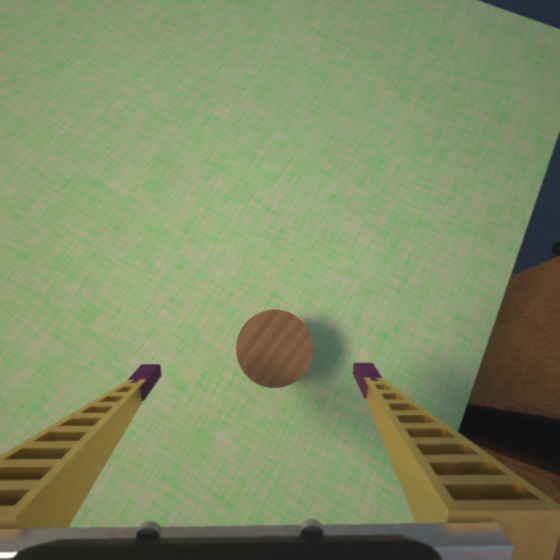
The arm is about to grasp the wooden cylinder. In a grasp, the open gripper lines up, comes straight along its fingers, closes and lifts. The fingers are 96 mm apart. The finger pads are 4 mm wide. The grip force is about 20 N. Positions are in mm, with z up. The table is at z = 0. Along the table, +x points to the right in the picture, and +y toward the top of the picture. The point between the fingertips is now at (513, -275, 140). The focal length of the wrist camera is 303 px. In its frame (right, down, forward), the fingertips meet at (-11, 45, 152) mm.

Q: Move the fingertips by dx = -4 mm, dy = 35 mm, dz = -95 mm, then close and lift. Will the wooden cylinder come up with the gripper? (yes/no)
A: yes

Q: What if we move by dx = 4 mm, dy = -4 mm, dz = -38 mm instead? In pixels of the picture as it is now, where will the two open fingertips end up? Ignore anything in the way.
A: (189, 376) and (344, 375)

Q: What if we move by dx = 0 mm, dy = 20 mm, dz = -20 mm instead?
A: (178, 334) and (342, 333)

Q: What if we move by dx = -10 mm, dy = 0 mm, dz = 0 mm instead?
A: (142, 370) and (333, 368)

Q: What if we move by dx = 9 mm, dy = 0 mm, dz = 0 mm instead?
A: (179, 370) and (370, 368)
